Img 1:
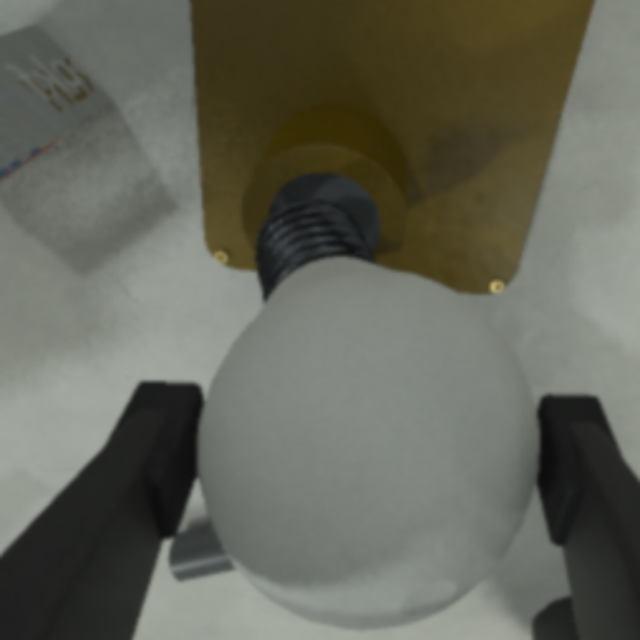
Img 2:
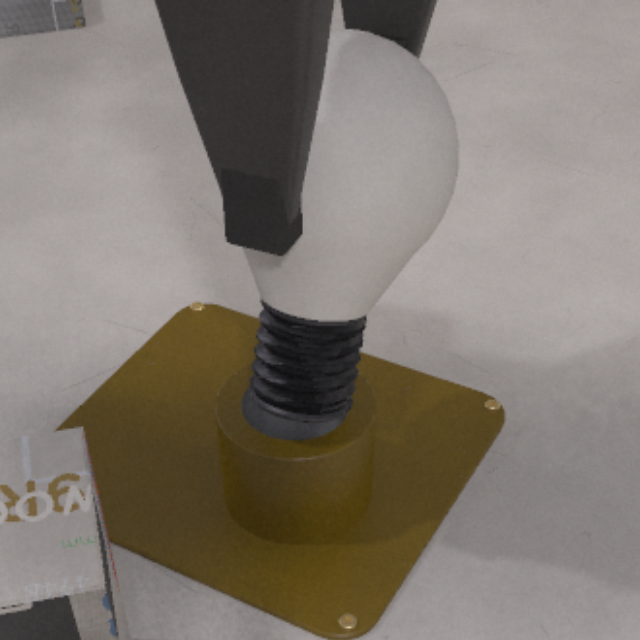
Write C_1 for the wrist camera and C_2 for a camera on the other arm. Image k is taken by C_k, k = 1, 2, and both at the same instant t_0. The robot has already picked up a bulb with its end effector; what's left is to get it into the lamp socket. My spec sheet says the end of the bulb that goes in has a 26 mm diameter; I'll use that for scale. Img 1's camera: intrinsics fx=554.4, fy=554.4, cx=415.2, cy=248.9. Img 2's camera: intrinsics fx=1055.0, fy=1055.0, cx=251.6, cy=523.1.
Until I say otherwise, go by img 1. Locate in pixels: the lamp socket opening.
[324, 223]
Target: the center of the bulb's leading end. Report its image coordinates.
[308, 243]
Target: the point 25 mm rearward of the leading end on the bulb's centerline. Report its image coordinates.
[330, 307]
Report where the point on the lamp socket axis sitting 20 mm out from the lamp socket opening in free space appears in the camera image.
[314, 269]
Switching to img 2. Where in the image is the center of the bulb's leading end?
[300, 400]
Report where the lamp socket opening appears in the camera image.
[295, 403]
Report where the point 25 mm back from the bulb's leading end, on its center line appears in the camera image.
[314, 303]
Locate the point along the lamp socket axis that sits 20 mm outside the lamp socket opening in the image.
[294, 339]
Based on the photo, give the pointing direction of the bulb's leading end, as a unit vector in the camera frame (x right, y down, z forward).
[-0.11, 0.84, 0.53]
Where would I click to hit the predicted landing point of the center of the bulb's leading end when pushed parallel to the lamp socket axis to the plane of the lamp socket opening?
[300, 414]
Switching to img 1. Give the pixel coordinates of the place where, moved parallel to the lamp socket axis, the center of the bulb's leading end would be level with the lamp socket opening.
[311, 233]
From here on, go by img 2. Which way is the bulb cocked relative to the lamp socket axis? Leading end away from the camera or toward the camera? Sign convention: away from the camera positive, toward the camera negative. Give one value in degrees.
-15
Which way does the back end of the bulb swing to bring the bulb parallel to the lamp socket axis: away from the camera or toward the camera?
toward
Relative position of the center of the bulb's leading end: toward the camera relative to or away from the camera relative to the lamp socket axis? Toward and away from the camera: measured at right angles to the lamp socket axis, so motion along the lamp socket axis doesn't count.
toward
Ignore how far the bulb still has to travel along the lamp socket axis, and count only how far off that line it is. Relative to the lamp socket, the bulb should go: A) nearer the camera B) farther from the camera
B
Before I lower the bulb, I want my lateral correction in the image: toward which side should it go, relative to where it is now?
The left.
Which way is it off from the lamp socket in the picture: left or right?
Right
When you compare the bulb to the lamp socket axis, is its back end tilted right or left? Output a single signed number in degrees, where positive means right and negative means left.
9
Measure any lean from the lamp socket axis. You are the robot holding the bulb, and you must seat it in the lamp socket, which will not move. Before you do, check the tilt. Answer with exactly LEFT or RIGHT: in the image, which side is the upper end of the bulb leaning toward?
RIGHT
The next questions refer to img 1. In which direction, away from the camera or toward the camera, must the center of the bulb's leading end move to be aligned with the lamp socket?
toward
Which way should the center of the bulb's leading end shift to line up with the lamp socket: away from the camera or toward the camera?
toward
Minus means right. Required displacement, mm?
-2.7 mm
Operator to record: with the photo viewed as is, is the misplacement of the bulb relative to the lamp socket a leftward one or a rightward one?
Leftward
